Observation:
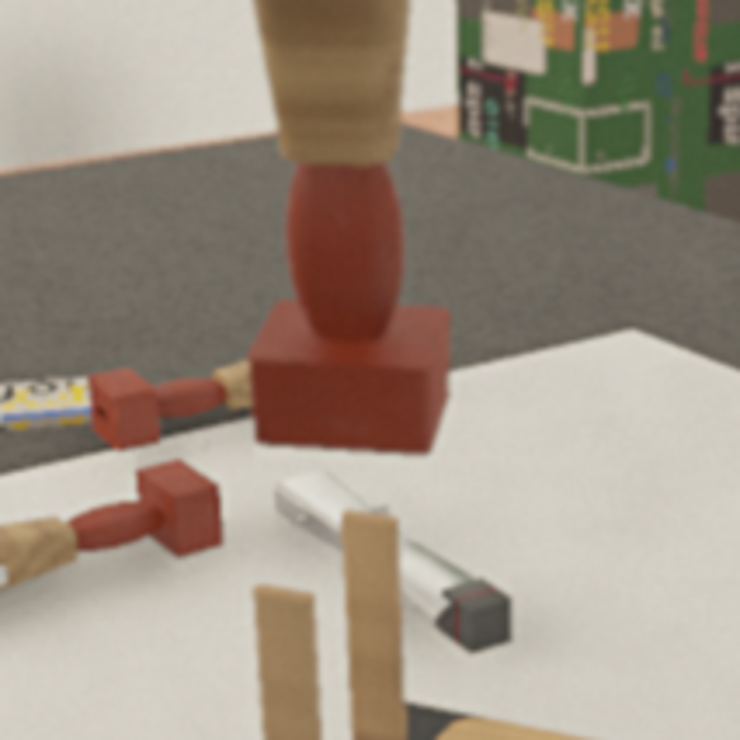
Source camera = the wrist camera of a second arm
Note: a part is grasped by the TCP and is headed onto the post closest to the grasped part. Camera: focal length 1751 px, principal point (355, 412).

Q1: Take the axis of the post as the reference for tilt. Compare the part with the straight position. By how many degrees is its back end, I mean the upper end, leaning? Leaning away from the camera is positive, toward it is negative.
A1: -9°
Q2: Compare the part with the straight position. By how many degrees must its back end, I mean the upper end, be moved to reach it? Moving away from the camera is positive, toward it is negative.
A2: +9°
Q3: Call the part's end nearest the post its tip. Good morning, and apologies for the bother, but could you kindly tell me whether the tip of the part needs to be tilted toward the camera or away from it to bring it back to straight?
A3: Toward
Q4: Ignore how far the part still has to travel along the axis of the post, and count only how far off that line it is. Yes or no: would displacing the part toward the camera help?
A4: Yes
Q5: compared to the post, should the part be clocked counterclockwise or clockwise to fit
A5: clockwise
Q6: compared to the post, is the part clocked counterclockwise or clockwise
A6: counterclockwise
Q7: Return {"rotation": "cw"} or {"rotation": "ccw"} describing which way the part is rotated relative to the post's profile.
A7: {"rotation": "ccw"}
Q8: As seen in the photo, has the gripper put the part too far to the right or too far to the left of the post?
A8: It has put it too far to the left.
